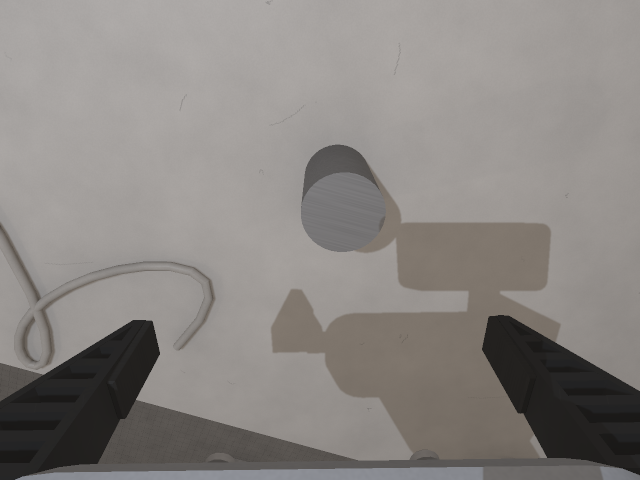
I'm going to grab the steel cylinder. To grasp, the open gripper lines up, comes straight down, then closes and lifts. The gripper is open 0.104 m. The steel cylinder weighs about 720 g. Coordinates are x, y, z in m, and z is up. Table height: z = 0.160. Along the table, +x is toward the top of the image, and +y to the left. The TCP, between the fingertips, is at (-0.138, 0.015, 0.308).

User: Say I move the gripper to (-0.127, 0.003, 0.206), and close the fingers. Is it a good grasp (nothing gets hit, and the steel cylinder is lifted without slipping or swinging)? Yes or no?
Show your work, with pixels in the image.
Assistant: Open fingertips: (245, 200) and (437, 197)
Their height above the table: 0.046 m
Way in: clear.
The fingers overlap it by 0.020 m from their tips.
Width at the pads: 0.041 m
Once gripped, the pads press on it head-on.
Weight: about 720 g
Center of mass: (339, 193), 0.001 m horizontally from the middle of where it's gripped
The pads can hold that.
Answer: Yes
